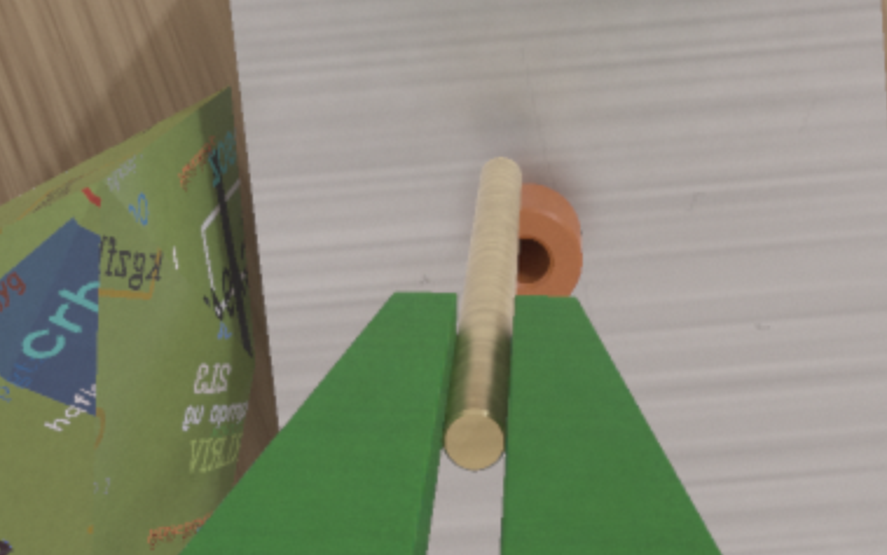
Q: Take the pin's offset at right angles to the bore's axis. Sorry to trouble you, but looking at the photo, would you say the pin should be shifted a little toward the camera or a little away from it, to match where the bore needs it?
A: away
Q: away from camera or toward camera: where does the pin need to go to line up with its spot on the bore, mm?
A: away from camera, 9.1 mm
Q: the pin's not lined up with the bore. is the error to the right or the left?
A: to the left
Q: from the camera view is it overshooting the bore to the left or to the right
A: to the left
